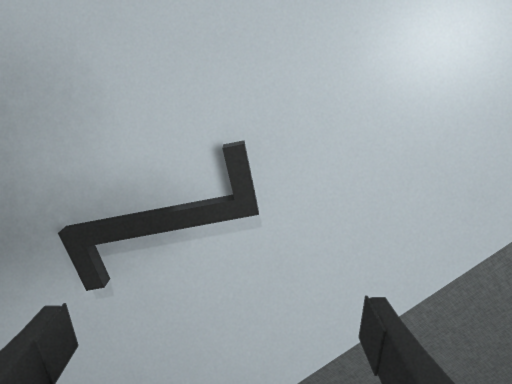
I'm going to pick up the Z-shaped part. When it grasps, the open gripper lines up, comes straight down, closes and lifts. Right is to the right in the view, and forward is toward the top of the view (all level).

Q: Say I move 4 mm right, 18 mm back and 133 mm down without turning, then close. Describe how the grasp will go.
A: A finger hits the Z-shaped part on the way in.

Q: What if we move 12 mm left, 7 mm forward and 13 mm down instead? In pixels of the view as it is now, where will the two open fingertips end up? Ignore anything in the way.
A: [54, 281] and [318, 274]
